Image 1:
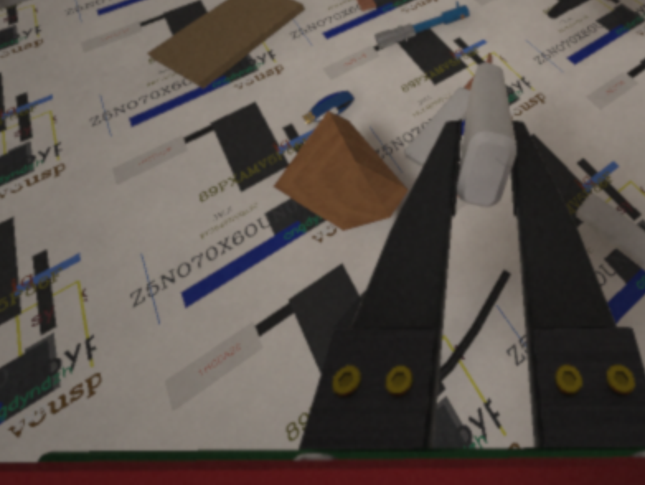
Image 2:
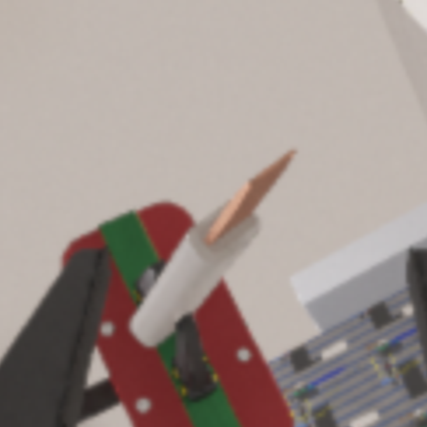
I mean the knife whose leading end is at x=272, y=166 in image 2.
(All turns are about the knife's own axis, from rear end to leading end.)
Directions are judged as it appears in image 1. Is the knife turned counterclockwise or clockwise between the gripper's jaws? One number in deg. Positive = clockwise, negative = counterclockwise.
+15
